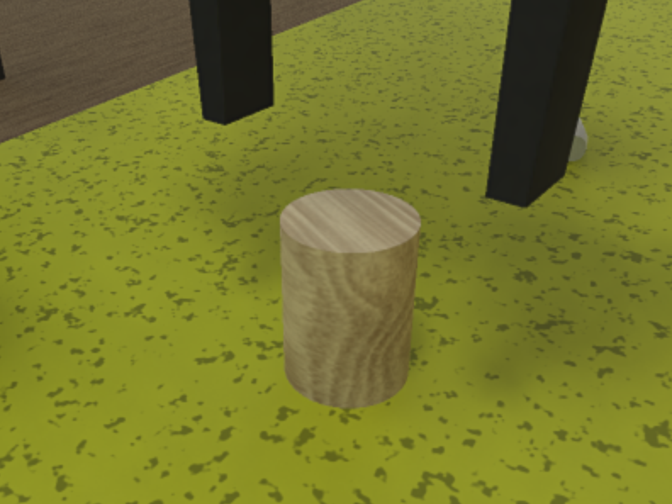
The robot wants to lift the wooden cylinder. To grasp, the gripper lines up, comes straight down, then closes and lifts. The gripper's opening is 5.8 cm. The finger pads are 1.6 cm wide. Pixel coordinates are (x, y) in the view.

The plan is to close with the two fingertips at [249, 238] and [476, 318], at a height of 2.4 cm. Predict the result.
It's held firmly, and lifts cleanly.
